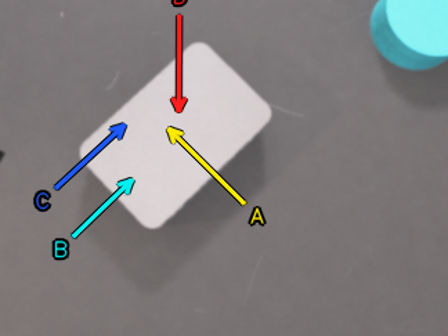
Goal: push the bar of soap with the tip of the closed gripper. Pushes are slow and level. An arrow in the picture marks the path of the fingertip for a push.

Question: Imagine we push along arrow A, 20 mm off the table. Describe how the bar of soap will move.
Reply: It slides along with almost no turn.
